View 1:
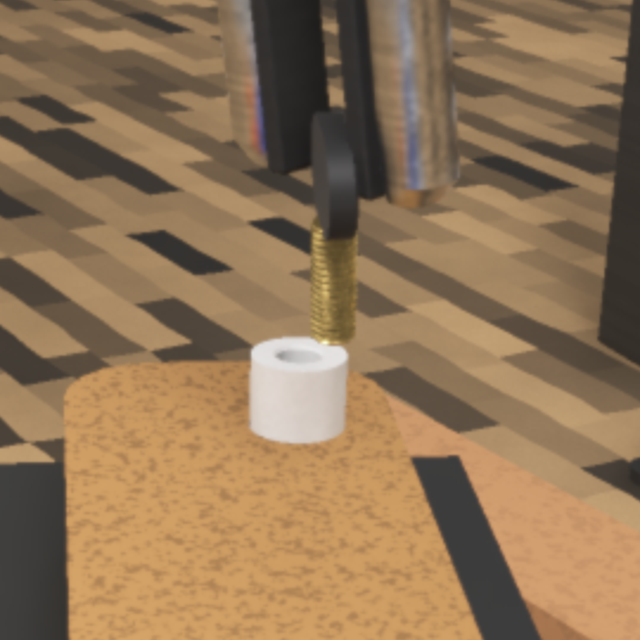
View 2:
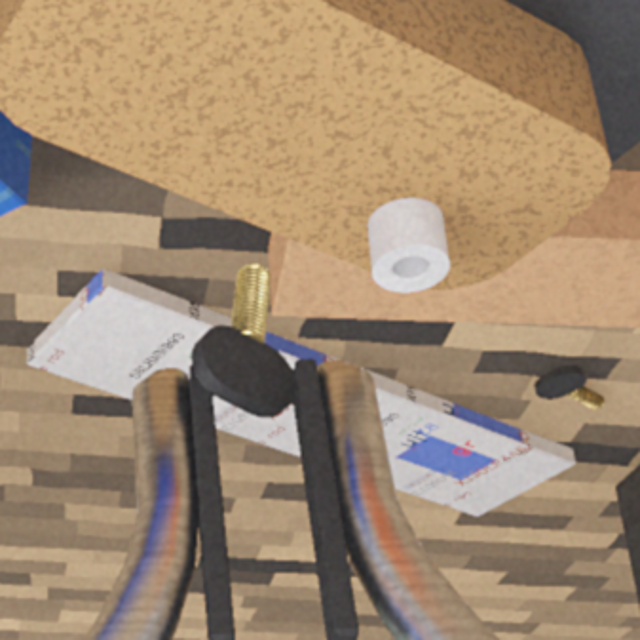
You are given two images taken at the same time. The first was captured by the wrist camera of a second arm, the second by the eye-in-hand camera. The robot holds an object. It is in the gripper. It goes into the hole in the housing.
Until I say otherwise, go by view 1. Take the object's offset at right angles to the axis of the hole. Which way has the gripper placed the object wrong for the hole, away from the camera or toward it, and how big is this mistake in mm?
Toward the camera, 25 mm.
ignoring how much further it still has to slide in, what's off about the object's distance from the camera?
it's too close
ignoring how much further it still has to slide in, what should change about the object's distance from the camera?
make it farther
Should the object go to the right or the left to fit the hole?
It should go to the left.
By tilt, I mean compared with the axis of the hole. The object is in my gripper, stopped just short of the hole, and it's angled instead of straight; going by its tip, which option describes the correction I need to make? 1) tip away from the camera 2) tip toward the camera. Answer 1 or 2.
2
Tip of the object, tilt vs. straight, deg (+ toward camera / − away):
-10°
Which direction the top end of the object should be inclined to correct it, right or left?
It should be inclined to the right.
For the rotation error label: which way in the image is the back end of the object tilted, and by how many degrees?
Left, 2°
